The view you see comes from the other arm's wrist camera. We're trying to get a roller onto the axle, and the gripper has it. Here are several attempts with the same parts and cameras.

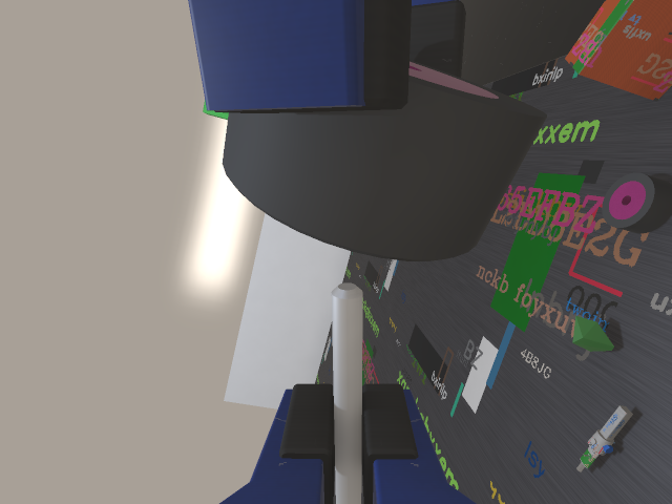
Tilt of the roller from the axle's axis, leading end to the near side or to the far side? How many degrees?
far side, 12.6°
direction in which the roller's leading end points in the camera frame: [-0.27, 0.82, 0.50]

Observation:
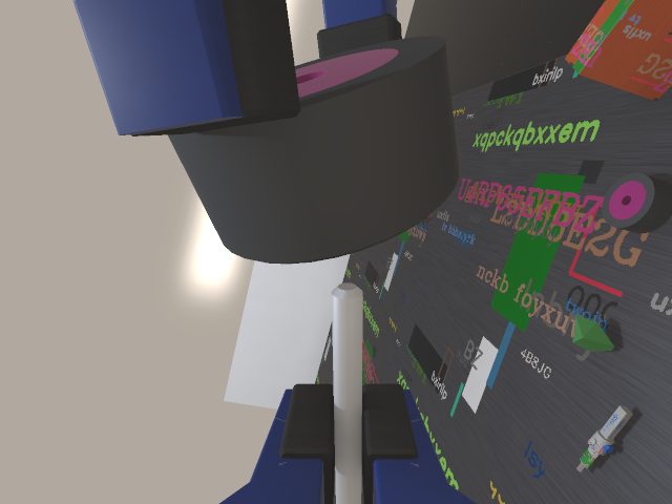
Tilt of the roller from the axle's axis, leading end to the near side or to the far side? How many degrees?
far side, 14.4°
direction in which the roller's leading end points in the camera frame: [0.26, 0.81, 0.52]
